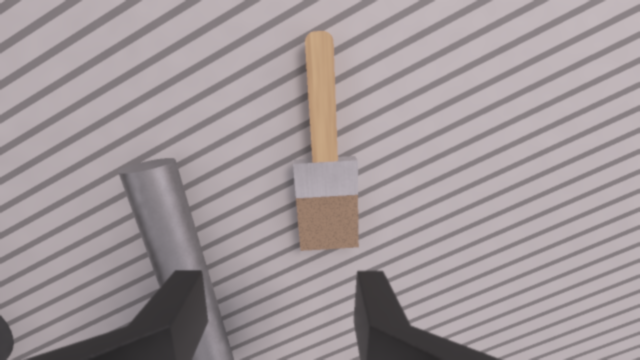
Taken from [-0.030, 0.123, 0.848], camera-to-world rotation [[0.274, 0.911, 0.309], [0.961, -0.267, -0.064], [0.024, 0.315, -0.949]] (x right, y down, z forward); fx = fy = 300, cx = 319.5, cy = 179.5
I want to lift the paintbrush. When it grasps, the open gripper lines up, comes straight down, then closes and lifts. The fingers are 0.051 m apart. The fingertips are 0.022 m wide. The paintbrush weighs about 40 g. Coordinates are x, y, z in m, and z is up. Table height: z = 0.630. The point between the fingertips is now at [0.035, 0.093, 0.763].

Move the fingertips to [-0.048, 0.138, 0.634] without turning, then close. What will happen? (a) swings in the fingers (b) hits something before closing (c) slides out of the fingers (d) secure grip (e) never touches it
d

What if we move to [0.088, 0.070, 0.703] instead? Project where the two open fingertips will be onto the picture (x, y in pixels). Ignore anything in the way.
[238, 307] and [324, 306]

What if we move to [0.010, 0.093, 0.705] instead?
[225, 176] and [327, 178]

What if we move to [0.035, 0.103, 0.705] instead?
[260, 216] and [357, 217]

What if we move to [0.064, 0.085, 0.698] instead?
[250, 263] and [338, 263]
